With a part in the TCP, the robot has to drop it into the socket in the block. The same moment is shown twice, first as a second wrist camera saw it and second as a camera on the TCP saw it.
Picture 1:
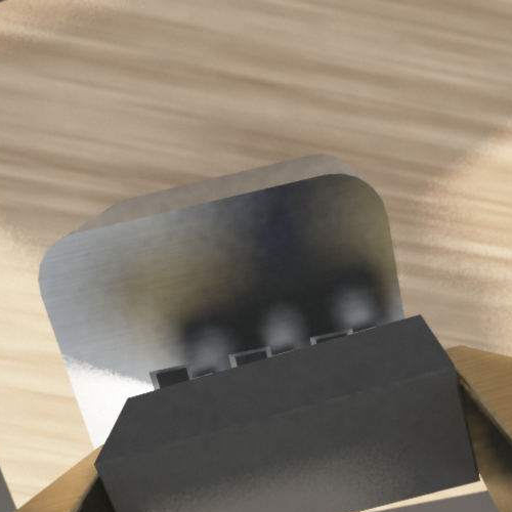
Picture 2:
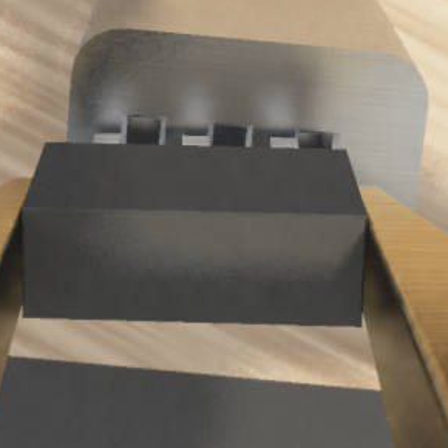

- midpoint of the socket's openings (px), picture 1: (253, 370)
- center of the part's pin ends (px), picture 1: (284, 364)
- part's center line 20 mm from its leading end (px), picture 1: (285, 421)
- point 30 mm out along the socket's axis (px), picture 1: (245, 465)
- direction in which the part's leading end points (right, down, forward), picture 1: [0.02, -0.37, 0.93]
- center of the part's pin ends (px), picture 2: (195, 148)
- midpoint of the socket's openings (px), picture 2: (229, 144)
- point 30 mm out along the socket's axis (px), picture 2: (234, 248)
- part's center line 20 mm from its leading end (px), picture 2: (194, 214)
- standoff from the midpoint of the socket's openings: 2 mm
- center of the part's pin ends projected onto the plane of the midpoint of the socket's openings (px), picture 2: (195, 143)
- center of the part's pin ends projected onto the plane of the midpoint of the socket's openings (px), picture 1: (284, 361)

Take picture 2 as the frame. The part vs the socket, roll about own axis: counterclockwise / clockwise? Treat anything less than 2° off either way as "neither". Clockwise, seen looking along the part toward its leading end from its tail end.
counterclockwise

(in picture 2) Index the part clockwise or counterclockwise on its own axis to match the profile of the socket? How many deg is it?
4° clockwise
